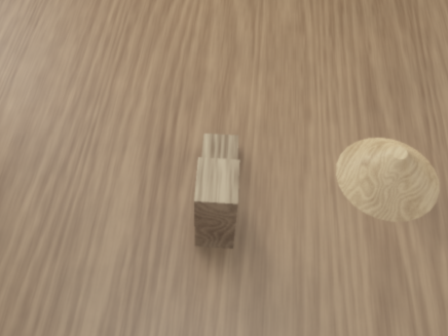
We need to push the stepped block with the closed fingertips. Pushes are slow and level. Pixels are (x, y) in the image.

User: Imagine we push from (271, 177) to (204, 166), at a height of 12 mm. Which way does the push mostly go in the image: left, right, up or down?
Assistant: left

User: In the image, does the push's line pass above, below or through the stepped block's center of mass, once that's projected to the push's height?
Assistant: Above it

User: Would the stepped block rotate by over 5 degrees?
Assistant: Yes
